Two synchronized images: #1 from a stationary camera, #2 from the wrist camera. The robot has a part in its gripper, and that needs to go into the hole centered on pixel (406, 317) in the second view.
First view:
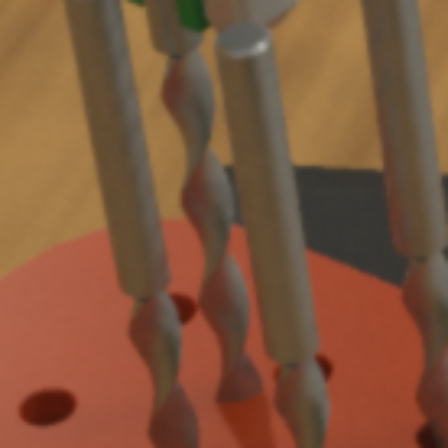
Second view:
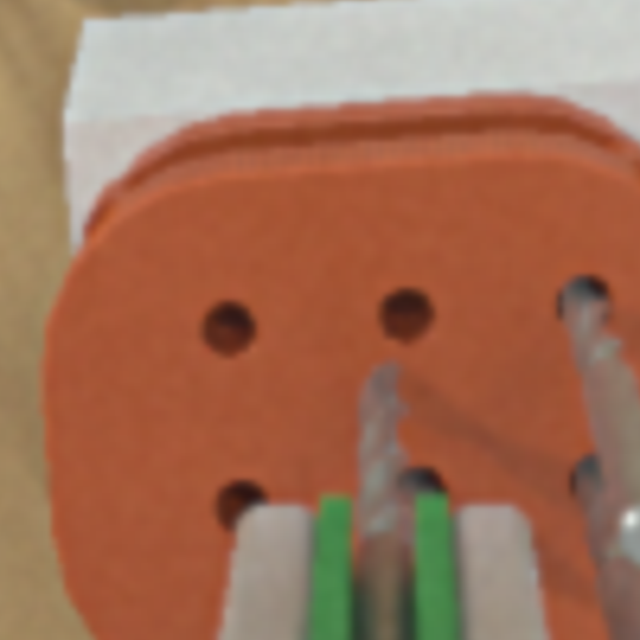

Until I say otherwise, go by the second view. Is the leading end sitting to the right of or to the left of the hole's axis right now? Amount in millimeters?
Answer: left, 1.8 mm
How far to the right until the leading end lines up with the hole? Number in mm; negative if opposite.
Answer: +1.8
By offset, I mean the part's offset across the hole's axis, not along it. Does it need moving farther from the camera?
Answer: No.
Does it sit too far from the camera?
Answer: Yes.
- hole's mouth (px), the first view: [302, 371]
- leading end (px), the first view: [239, 394]
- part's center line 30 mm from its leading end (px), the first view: [181, 56]
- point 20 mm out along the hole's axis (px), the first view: [267, 150]
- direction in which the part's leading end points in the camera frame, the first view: [0.23, 0.77, 0.60]
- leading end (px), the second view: [383, 381]
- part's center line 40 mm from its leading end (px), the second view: [383, 625]
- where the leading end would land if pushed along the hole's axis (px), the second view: [383, 381]
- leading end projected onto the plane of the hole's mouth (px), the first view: [239, 395]
